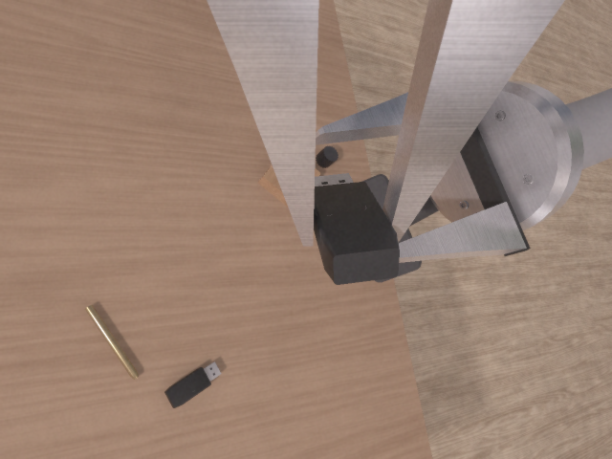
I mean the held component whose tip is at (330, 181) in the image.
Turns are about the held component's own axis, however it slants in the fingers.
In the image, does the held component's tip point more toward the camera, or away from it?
Away
